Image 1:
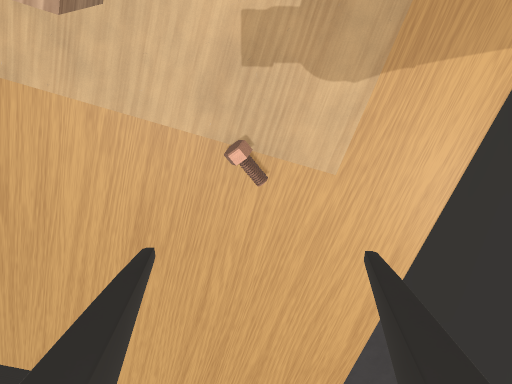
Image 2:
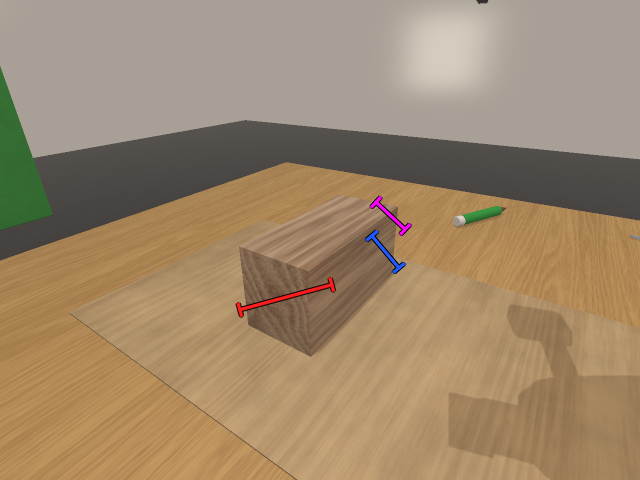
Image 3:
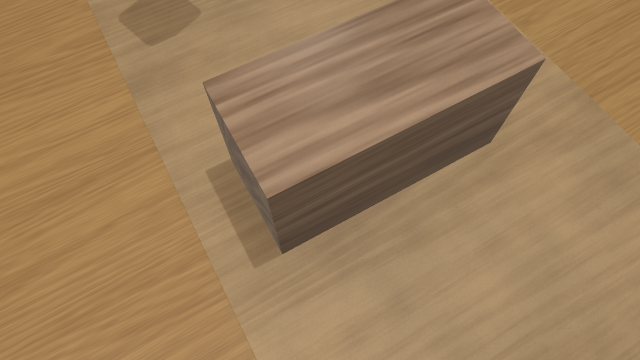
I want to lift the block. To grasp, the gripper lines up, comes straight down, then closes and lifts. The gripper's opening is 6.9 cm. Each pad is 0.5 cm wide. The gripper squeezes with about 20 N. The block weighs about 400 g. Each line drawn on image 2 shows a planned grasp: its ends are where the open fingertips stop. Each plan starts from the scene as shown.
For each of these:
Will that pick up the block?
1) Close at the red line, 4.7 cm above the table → No
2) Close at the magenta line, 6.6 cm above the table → No
